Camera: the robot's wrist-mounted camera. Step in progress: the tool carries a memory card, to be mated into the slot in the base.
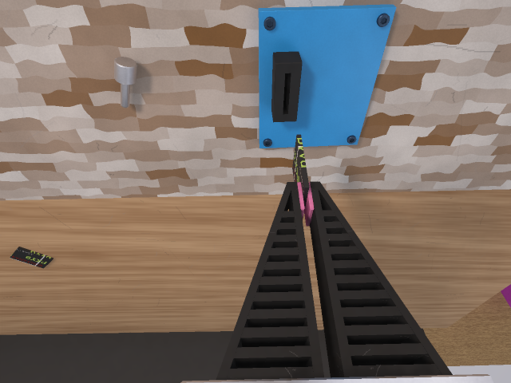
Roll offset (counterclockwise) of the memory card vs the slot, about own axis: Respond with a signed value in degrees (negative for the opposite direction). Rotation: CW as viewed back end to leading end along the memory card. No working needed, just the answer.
0

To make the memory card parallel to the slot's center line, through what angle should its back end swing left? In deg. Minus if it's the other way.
-3

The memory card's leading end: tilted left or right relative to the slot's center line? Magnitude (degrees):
3 degrees right

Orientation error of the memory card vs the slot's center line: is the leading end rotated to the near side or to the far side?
Near side

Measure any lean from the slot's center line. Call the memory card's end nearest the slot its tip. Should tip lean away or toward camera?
away

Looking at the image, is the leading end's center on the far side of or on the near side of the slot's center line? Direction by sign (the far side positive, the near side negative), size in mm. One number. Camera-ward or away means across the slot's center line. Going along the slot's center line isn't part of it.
11

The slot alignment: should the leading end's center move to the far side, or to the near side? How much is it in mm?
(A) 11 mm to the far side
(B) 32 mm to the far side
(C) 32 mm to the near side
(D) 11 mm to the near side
D

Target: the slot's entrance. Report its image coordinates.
(286, 94)

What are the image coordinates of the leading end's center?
(296, 152)

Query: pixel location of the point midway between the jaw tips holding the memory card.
(301, 191)

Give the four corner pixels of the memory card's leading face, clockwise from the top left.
(296, 134), (300, 134), (296, 168), (292, 168)

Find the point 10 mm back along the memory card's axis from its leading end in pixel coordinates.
(298, 167)

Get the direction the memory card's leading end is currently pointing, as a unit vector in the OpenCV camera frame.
[-0.02, -0.79, 0.61]

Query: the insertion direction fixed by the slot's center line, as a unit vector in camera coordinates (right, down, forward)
[-0.04, -0.73, 0.68]

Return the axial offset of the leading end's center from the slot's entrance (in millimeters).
37

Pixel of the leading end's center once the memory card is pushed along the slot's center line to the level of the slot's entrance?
(287, 111)
